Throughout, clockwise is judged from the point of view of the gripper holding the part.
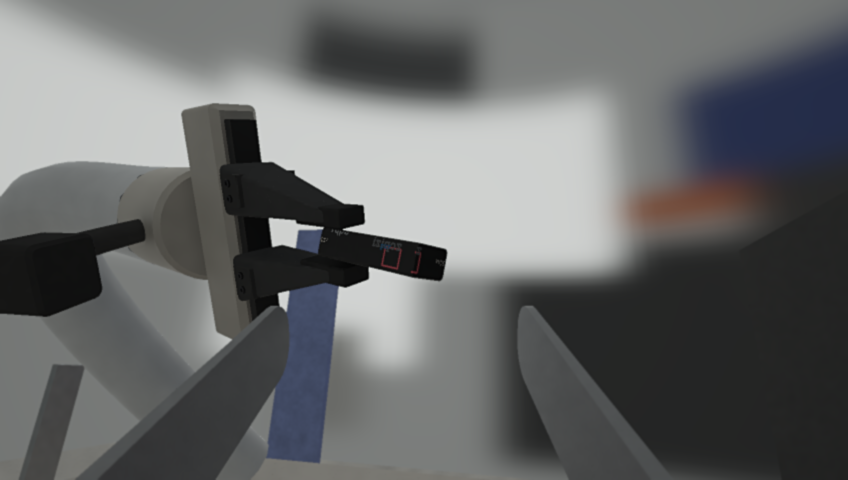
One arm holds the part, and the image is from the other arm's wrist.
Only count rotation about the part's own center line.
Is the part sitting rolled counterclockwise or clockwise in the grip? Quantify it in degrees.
Counterclockwise, 20°
